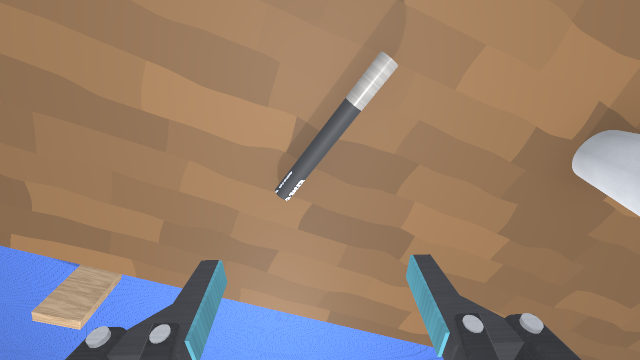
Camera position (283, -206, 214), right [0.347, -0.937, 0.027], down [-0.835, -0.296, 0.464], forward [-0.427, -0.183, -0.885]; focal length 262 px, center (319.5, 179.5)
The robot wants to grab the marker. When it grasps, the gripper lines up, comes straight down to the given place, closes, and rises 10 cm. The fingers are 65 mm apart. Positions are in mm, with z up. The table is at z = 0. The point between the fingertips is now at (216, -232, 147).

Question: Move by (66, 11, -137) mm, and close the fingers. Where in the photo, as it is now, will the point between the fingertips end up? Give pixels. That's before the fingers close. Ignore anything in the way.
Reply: (331, 52)

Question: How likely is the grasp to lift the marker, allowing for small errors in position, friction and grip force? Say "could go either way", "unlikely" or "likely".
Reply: unlikely
